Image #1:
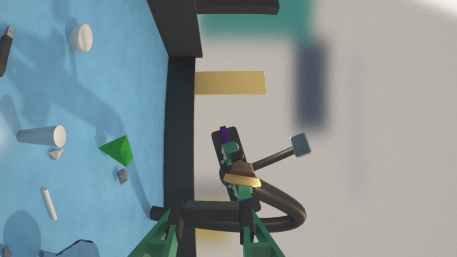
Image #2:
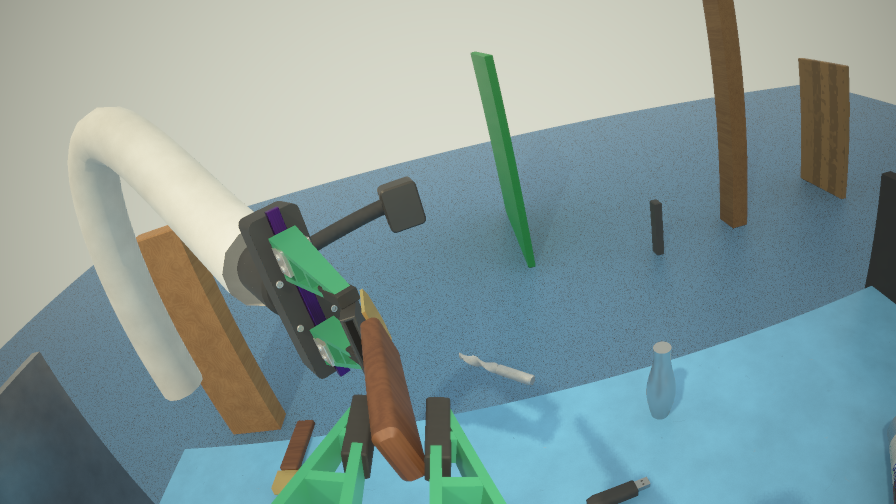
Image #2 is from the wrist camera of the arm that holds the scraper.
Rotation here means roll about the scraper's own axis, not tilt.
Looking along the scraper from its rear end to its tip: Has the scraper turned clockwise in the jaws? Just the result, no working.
no

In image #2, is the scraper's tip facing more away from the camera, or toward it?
away

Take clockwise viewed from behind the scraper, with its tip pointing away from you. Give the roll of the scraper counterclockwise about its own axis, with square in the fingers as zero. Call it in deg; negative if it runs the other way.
+27

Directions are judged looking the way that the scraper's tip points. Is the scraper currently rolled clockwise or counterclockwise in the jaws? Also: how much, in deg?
27 deg counterclockwise

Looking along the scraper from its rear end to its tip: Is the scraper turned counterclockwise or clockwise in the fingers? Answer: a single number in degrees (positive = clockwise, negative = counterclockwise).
-27
